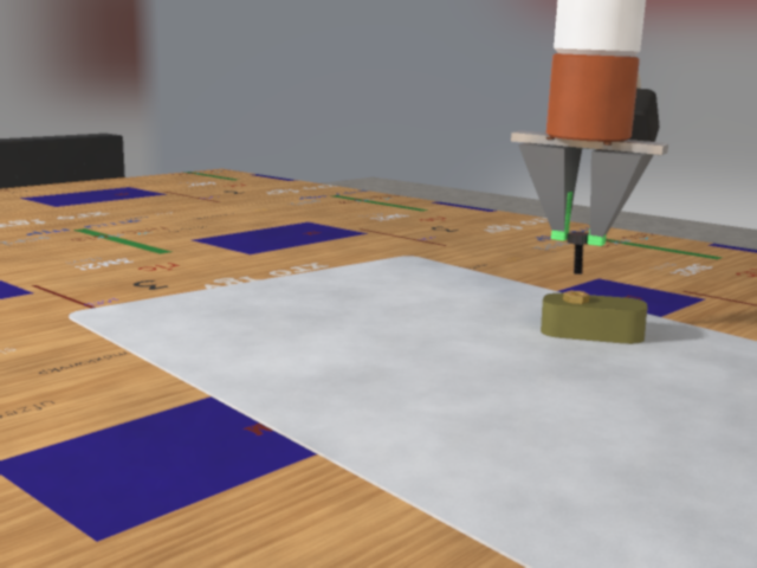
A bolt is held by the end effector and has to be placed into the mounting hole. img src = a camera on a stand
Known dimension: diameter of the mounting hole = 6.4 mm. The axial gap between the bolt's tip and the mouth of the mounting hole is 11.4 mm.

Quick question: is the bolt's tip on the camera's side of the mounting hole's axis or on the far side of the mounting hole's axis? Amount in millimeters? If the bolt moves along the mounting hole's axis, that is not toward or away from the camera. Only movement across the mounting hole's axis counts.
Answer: Can't tell exactly from this view: probably between 3.0 mm to the far side and 16.0 mm to the far side. I'd look again from closer, or from another side.
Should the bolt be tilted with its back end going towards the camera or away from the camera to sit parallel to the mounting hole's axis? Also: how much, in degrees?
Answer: Can't tell exactly from this view: probably between 22° towards and 6° away. A closer look or another angle would help.
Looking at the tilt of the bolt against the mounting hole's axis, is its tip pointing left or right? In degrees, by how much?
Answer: right, 2°
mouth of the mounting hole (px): [576, 293]
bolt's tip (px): [578, 273]
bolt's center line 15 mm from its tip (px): [578, 249]
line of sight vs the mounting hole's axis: 76°
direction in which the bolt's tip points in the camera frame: [0.01, 0.98, 0.22]
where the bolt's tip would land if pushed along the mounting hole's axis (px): [576, 291]
